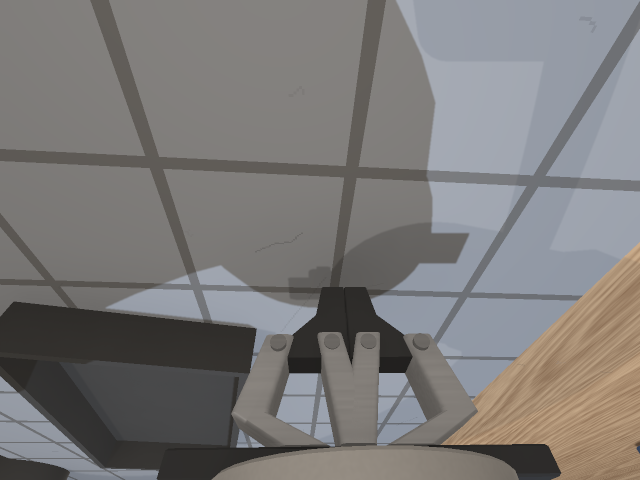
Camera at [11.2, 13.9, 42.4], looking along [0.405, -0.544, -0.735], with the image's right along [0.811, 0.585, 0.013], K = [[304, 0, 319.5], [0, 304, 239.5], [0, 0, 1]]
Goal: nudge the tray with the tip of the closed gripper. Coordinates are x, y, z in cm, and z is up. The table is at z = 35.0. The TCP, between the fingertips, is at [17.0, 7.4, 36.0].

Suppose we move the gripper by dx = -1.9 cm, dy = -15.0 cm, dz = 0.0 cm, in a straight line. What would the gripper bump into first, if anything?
The tray
